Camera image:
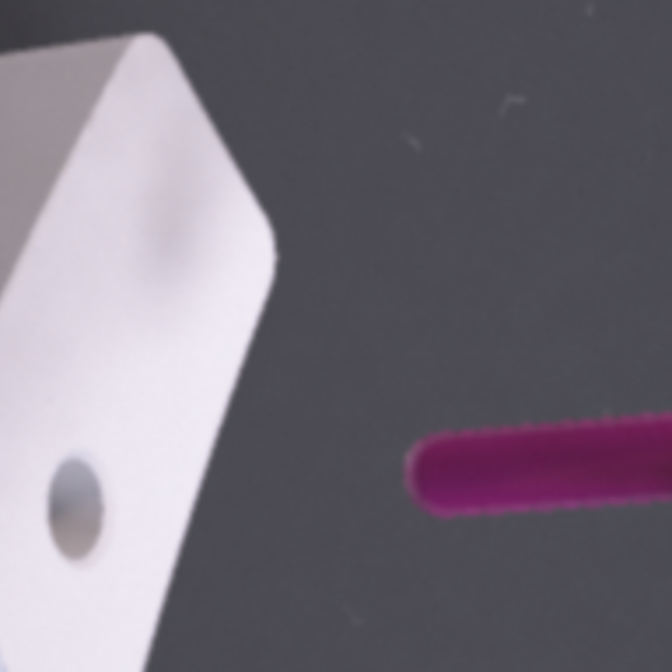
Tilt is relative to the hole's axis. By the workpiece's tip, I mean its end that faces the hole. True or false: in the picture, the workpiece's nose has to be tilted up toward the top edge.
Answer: True
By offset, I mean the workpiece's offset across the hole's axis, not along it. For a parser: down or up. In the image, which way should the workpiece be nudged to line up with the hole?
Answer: down
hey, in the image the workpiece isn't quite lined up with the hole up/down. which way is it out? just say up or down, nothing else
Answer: up
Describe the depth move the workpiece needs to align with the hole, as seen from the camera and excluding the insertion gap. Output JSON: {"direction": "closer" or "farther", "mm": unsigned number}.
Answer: {"direction": "closer", "mm": 5.0}
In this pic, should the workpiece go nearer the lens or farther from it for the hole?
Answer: Nearer
